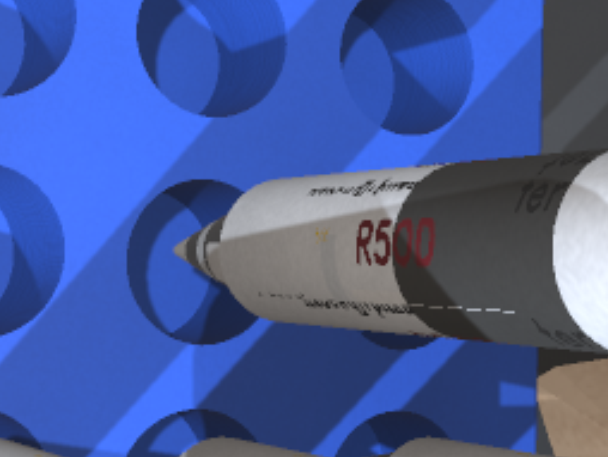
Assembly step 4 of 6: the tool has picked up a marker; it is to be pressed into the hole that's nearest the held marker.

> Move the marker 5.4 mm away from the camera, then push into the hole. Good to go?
Yes. It's already straight, so go ahead.
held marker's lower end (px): (179, 250)
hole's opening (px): (204, 261)
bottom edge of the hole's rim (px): (208, 344)
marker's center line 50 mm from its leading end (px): (336, 250)
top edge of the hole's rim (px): (200, 179)
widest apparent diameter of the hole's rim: 166 px
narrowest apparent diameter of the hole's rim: 151 px
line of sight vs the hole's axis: 23 degrees
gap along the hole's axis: 3.6 mm
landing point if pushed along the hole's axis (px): (170, 250)
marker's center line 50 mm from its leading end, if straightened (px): (336, 240)
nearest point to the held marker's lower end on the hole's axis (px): (213, 261)
